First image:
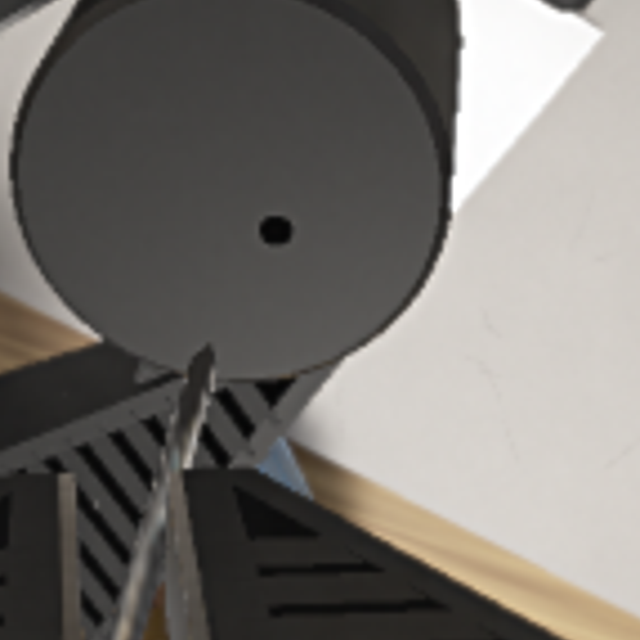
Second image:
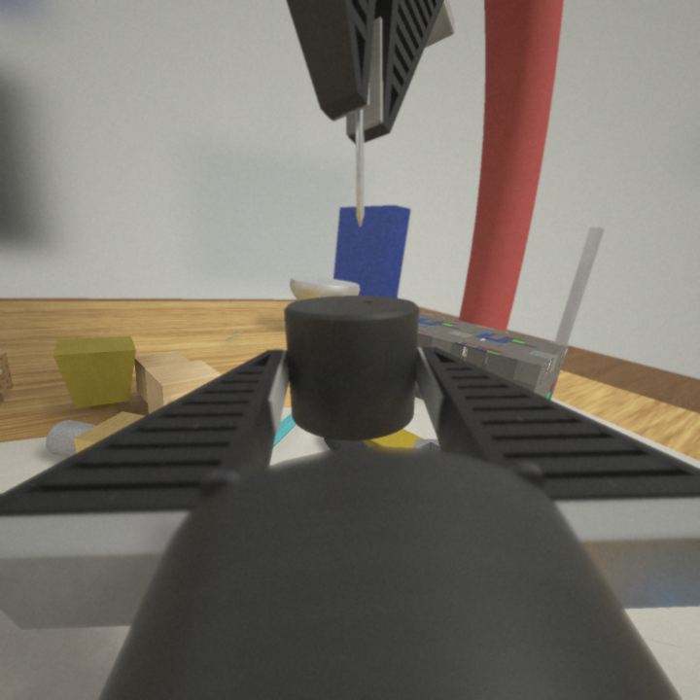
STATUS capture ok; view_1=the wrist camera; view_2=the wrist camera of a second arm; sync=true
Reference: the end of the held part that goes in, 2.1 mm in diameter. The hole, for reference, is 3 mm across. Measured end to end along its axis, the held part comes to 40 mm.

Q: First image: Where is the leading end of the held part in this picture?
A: [209, 344]

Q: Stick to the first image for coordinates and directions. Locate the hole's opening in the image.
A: [276, 230]

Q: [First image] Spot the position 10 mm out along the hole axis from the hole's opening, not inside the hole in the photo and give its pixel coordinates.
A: [261, 287]

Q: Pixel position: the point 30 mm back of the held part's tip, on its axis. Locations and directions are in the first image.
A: [136, 596]

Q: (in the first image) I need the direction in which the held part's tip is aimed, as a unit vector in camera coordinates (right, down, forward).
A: [0.22, -0.60, 0.77]

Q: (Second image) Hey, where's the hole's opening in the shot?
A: [367, 302]

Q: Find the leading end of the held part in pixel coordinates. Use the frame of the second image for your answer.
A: [360, 226]

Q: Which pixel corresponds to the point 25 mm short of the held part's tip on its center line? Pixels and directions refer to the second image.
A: [359, 120]

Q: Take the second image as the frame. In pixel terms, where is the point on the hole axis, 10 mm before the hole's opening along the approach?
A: [367, 267]

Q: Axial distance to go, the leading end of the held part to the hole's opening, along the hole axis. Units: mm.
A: 20.8 mm

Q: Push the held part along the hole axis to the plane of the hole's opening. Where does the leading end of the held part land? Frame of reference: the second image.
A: [360, 303]

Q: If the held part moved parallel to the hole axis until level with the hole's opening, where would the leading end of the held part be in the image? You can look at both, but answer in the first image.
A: [245, 219]

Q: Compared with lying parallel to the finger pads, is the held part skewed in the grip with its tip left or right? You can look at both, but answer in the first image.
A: right

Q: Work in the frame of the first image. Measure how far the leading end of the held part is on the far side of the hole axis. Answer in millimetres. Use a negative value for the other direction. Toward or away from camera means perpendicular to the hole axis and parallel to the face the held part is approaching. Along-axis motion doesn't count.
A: -0.3
